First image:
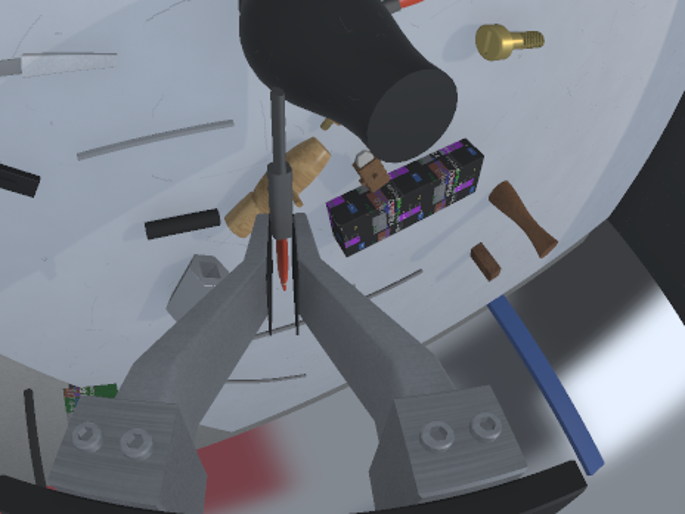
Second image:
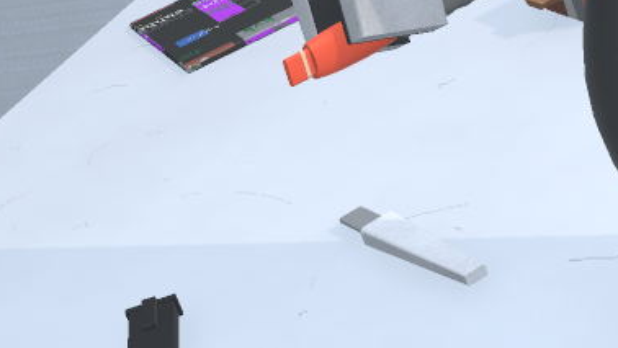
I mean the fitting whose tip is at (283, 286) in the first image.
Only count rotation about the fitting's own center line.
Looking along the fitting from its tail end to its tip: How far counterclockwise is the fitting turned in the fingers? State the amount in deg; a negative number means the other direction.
15
